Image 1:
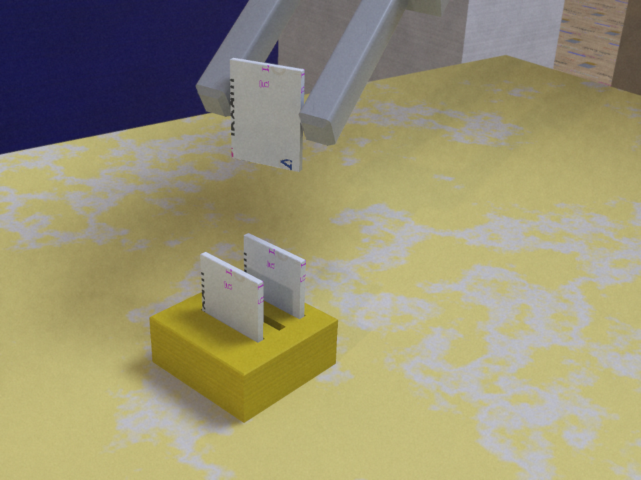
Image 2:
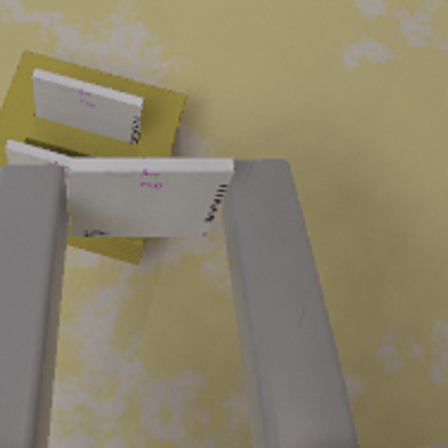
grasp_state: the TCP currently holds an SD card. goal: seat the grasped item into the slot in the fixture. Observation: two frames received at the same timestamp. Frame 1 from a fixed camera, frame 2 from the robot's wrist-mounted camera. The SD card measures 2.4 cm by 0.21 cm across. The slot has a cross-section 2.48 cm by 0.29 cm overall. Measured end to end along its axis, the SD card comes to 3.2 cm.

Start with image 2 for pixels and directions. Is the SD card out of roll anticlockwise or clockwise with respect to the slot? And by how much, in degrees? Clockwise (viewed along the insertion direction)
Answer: 17° anticlockwise

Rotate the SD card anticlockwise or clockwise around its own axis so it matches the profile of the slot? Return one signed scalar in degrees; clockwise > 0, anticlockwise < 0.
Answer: 17

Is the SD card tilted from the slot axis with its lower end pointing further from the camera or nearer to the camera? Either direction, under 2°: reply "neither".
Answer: neither

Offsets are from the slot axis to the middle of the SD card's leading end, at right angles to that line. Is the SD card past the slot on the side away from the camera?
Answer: No

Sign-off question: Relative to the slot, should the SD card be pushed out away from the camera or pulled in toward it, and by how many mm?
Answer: Out away from the camera, 27.9 mm

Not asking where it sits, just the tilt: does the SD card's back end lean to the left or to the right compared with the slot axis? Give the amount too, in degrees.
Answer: 0°
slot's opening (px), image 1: [253, 312]
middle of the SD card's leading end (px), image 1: [266, 164]
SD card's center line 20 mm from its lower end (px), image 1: [266, 103]
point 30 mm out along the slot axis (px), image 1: [252, 223]
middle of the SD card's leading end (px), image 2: [138, 231]
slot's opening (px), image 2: [75, 157]
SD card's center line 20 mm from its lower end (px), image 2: [146, 192]
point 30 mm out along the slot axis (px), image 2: [75, 99]
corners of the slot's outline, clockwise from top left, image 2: [26, 137], [130, 166], [126, 178], [21, 148]
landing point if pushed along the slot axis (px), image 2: [127, 280]
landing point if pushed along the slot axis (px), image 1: [265, 262]
